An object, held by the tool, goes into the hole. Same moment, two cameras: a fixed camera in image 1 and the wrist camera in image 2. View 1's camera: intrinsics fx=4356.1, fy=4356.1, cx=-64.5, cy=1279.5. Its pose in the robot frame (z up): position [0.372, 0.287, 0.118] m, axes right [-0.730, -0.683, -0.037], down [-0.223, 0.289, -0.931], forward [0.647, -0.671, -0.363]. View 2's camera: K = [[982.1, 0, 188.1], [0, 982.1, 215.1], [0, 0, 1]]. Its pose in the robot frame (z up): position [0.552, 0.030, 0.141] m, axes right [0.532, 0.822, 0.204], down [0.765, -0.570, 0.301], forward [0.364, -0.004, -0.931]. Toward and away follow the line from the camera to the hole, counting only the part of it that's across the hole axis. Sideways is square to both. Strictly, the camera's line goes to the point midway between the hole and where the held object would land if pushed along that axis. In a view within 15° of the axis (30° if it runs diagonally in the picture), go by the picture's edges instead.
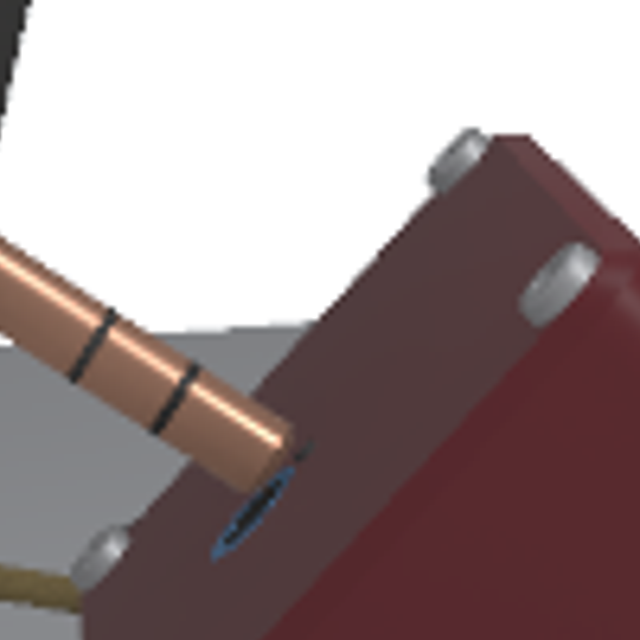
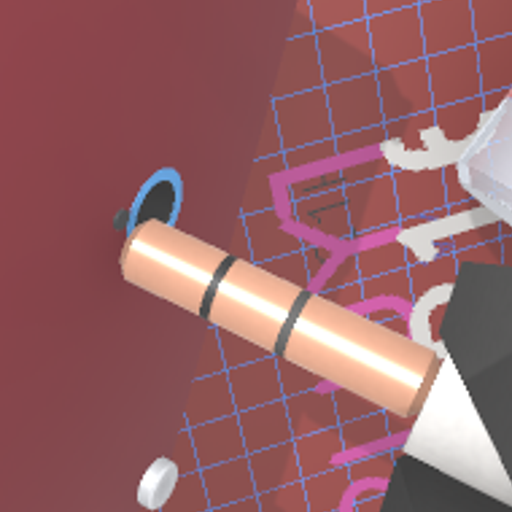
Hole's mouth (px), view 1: (252, 513)
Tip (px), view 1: (277, 465)
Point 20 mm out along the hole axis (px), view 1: (59, 340)
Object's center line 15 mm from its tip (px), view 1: (114, 359)
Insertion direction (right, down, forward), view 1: [0.75, 0.62, 0.23]
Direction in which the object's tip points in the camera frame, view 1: [0.84, 0.53, 0.09]
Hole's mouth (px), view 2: (155, 212)
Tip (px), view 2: (132, 245)
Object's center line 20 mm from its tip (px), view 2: (324, 338)
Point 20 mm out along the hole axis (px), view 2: (339, 288)
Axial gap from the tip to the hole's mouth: 0.6 mm
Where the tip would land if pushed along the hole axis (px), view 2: (127, 243)
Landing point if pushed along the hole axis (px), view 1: (282, 470)
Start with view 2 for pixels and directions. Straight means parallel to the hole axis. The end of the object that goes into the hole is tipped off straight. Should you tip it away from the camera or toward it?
away
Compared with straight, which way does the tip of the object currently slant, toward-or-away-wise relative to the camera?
Toward the camera
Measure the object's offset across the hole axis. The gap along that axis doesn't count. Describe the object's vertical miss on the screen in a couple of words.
Too far down
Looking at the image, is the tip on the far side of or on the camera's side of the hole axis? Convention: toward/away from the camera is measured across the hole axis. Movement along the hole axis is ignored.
Camera's side
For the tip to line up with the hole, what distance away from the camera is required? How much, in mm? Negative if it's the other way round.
2.7
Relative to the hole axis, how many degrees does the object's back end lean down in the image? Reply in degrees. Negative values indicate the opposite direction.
2
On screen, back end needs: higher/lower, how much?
Higher, 2°
